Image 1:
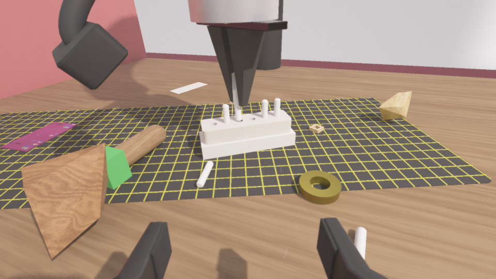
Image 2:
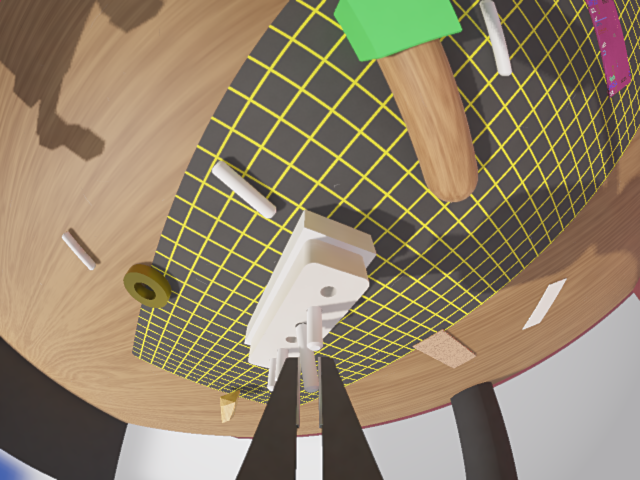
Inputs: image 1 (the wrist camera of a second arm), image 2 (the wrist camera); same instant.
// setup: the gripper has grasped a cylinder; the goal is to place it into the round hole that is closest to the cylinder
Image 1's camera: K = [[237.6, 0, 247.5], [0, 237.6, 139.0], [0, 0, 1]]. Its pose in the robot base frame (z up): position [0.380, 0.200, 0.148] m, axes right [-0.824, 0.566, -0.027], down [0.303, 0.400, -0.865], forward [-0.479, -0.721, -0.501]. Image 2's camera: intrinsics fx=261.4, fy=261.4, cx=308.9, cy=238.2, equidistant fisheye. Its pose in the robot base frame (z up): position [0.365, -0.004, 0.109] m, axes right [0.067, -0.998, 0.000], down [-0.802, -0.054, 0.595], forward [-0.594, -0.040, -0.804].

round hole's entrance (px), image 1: (239, 120)
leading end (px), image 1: (238, 120)
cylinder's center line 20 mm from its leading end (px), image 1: (237, 103)
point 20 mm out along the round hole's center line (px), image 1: (238, 103)
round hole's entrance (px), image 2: (302, 326)
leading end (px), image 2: (302, 326)
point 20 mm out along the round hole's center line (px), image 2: (301, 360)
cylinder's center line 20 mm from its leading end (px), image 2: (307, 360)
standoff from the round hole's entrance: 0.5 mm
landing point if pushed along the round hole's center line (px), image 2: (302, 325)
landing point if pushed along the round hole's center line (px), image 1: (238, 120)
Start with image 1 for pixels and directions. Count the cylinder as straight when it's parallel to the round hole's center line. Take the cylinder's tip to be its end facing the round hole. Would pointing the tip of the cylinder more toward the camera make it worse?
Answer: Yes
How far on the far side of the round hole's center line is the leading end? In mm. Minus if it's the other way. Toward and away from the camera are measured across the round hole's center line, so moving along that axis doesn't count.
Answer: -0.6
